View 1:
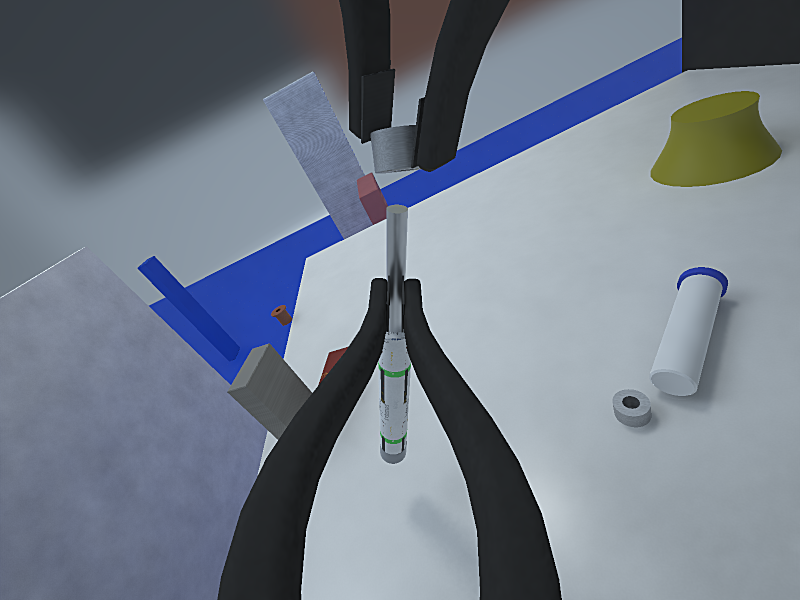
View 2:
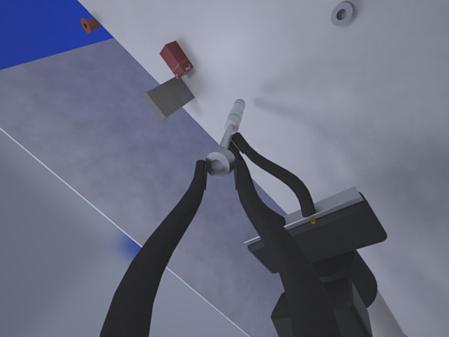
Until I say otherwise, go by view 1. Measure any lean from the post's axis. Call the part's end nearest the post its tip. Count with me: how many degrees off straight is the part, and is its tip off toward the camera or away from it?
19.2 degrees, toward the camera.

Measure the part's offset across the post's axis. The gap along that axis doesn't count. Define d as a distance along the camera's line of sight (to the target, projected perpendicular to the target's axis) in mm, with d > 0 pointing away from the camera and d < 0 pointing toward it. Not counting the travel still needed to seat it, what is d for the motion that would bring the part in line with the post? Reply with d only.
3.3

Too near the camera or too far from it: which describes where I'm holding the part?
Too near the camera.

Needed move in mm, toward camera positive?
-3.3 mm

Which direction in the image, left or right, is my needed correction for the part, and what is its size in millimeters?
Left, 2.2 mm

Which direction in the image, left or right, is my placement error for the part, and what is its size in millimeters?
Right, 2.2 mm

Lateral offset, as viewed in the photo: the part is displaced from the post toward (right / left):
Right

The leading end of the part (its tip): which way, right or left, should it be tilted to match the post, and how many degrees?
Left, 7.4°

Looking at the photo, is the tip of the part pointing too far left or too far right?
It's pointing too far right.
